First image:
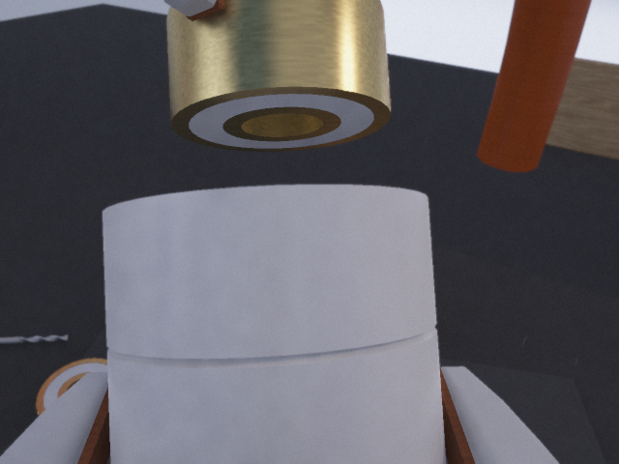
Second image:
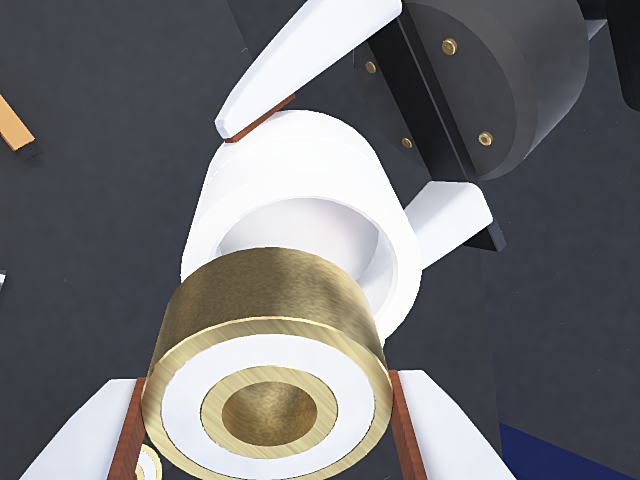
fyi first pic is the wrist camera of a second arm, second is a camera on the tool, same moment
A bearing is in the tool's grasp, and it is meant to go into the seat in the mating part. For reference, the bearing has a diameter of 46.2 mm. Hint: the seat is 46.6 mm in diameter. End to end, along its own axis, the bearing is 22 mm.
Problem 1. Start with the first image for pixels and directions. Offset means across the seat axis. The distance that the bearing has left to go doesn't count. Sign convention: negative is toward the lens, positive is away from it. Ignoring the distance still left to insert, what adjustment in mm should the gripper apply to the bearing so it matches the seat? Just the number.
-7
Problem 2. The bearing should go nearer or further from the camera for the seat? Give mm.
Nearer, 7 mm.
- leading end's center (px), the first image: [282, 126]
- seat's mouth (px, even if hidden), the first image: [269, 211]
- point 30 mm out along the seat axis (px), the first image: [261, 62]
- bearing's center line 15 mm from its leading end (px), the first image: [278, 58]
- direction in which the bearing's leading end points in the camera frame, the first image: [0.06, 1.00, -0.05]
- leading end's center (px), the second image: [270, 336]
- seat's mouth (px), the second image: [303, 282]
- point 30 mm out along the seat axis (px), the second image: [310, 368]
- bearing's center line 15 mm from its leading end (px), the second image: [270, 387]
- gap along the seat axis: 19 mm
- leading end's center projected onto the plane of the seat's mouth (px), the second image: [270, 285]
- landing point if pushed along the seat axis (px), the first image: [287, 214]
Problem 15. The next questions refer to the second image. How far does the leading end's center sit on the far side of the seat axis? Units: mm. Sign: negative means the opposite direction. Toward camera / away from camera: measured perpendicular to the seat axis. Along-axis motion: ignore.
1
